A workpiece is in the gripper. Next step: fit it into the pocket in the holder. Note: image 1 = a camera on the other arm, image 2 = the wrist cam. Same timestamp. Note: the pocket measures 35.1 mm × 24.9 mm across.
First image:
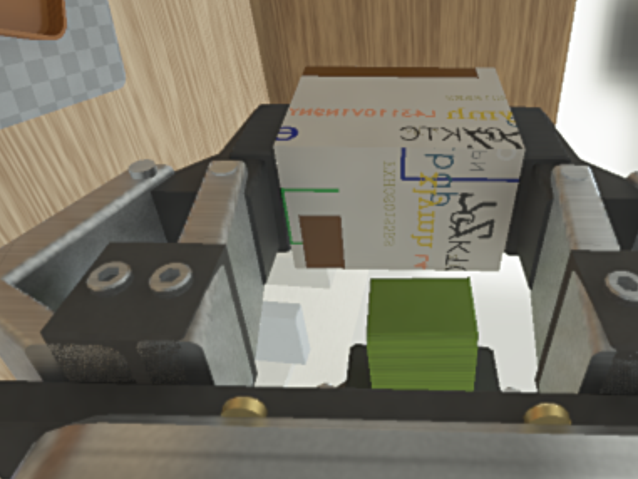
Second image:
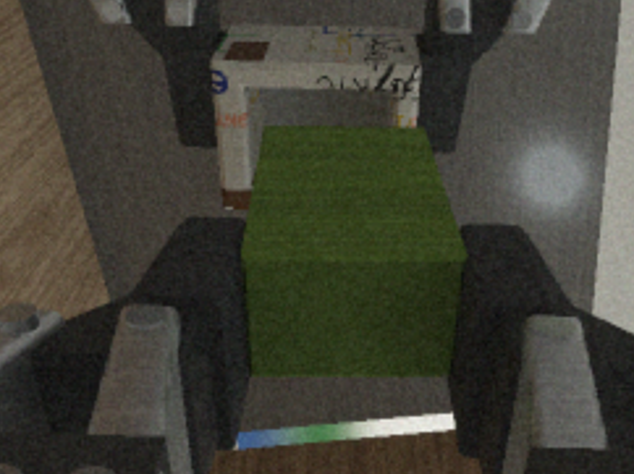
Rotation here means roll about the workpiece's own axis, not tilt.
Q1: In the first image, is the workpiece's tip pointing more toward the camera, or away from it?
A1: Toward
